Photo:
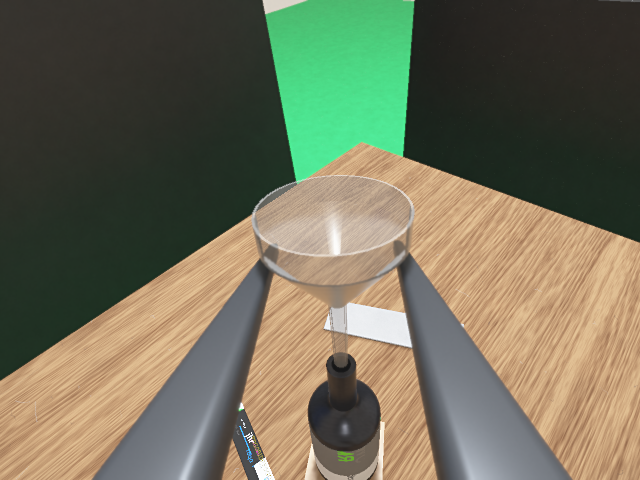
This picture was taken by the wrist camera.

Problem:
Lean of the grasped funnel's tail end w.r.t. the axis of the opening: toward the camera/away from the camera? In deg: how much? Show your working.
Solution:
If it were straight, the grasped funnel would be seen about 36° from end-on
It's seen about 36° from end-on
Its tail end leans 36 - 36 = 0°
Final answer: 0°

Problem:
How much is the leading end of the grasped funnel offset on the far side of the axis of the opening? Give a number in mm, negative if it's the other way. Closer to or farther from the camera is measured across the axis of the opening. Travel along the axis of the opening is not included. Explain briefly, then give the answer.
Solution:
Tip at [340, 361], opening at [341, 364]
Gap along the axis ≈ 1.5 mm
Pushed straight in, it lands at [341, 364]
Its miss has a component of 0.0 px toward the camera
Scale that way ≈ 2.03 px/mm
Offset = 0.0 / 2.03 = 0.0 mm
Final answer: 0.0

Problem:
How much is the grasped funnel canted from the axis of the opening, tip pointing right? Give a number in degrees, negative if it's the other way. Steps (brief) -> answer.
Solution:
Tip at [340, 361]
50 mm back along its center line: [335, 270]
If it were straight, that would be at [335, 270]
The difference has a component of 0.0 px right
At about 2.92 px/mm, that's 0.0 / 2.92 = 0.0 mm
Its tail end leans asin(0.0 / 50) = 0° that way
Final answer: 0
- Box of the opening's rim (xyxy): [331, 355, 350, 372]
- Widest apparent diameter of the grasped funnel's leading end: 13 px
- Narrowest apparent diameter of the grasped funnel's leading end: 11 px
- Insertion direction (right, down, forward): [0.07, 0.82, 0.56]
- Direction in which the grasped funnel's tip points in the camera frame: [0.07, 0.82, 0.56]
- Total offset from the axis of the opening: 0.0 mm
